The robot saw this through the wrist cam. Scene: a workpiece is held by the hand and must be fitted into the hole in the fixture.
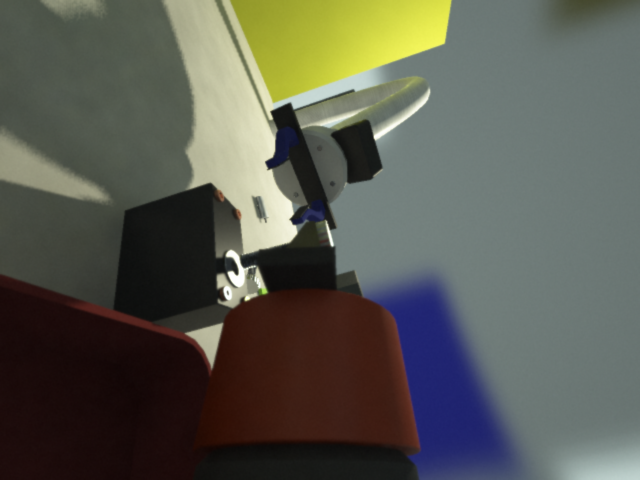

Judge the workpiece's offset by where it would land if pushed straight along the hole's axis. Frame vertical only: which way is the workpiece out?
Toward the top
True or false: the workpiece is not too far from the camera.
False
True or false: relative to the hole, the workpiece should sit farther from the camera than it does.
False
